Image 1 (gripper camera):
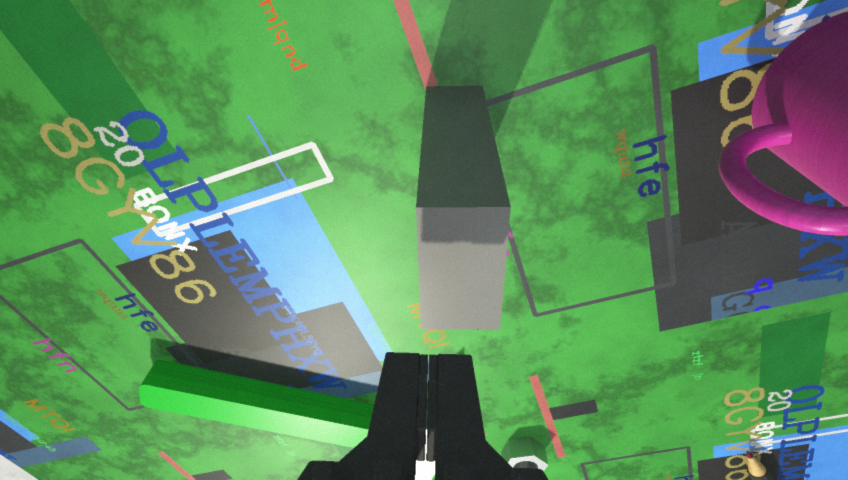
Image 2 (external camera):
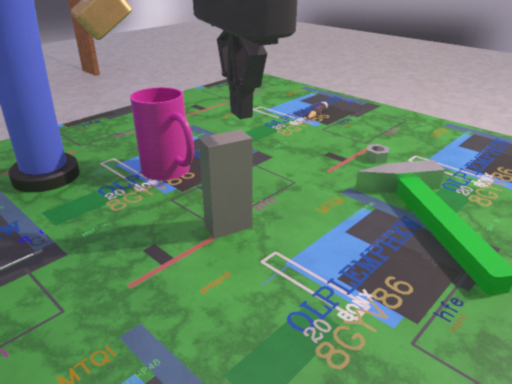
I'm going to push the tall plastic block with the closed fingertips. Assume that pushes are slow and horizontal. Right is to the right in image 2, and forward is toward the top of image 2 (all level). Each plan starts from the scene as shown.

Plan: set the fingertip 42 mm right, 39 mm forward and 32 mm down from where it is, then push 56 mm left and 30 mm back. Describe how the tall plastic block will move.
It starts to tip over.

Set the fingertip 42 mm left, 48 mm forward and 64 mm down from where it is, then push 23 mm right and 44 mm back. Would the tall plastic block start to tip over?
Yes.

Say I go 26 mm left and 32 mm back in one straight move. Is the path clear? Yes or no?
Yes
